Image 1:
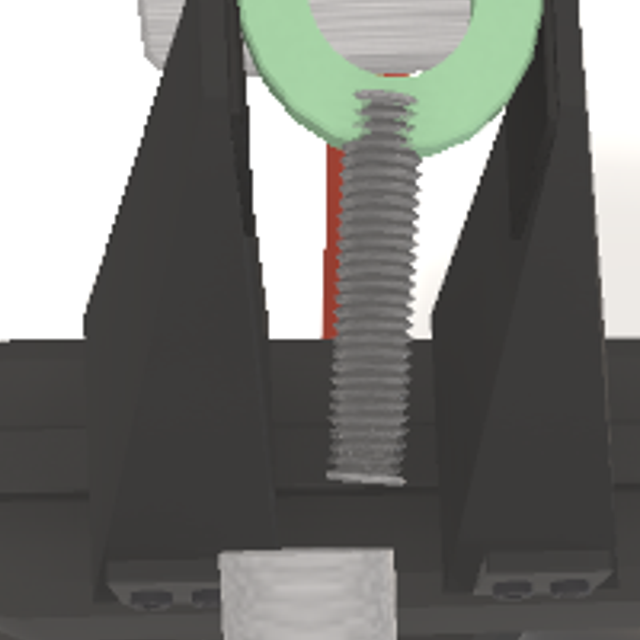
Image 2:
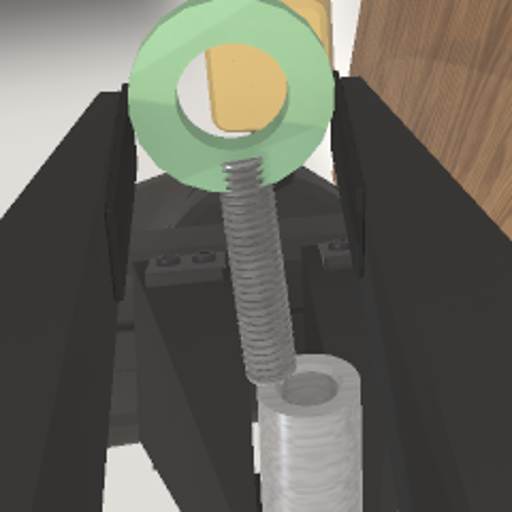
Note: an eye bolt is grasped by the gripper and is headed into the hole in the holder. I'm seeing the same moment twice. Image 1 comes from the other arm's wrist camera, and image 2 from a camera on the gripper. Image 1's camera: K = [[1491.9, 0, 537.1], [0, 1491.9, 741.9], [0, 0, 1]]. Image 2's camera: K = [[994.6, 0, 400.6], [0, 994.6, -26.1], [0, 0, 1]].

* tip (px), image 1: (365, 481)
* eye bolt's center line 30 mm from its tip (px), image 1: (387, 56)

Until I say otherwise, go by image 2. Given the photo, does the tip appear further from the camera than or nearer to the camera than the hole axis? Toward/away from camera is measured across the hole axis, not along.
nearer

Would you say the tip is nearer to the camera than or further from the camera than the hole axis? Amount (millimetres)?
nearer, 4.1 mm

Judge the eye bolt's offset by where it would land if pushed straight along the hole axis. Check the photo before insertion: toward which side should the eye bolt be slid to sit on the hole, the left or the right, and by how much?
The right, 4.3 mm

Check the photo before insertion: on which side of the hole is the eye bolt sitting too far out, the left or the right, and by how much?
The left, 4.3 mm
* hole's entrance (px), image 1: (307, 551)
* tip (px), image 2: (271, 370)
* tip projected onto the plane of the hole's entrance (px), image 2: (273, 408)

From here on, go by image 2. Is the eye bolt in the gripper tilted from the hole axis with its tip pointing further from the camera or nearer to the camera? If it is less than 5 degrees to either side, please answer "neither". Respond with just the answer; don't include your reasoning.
neither
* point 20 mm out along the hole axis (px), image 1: (294, 262)
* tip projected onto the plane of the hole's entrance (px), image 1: (367, 548)

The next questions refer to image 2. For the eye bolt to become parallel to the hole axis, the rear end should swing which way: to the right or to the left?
right

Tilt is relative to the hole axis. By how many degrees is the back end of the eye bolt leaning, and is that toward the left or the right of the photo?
5°, toward the left.
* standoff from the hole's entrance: 4.9 mm
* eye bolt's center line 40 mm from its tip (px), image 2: (225, 38)
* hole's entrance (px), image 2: (309, 384)
